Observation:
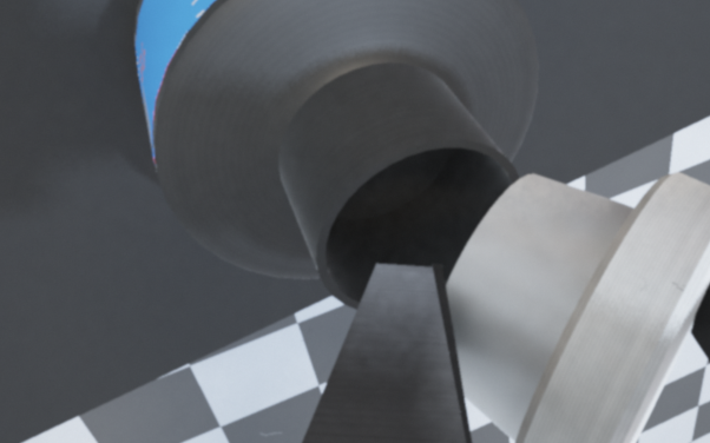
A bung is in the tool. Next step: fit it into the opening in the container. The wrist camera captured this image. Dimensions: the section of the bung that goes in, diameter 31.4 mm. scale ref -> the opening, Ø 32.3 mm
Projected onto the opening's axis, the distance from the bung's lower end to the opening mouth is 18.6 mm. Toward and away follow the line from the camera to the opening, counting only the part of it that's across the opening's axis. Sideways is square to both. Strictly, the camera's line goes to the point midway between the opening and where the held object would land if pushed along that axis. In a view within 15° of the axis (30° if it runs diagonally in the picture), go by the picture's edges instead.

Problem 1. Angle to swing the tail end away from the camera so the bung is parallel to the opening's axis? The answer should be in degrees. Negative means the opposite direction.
-18
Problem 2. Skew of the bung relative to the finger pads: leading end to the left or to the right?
Left
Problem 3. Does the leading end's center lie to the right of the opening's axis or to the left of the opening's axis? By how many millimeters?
Right, 4.9 mm
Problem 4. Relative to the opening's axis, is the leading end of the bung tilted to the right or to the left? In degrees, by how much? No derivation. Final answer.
Left, 27°
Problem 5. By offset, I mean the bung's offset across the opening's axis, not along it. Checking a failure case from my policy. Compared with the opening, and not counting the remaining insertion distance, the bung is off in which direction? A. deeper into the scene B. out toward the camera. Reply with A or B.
B
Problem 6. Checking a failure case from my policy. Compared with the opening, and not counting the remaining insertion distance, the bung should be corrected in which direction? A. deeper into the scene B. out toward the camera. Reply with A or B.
A
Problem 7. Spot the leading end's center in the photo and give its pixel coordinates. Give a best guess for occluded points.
[489, 272]
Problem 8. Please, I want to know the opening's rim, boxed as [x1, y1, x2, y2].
[325, 147, 514, 306]
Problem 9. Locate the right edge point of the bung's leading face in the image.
[542, 183]
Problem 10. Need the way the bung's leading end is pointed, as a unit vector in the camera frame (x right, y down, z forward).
[-0.79, -0.38, 0.48]
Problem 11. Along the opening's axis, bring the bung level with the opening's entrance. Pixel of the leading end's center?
[432, 186]
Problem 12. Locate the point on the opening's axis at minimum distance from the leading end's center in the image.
[476, 320]
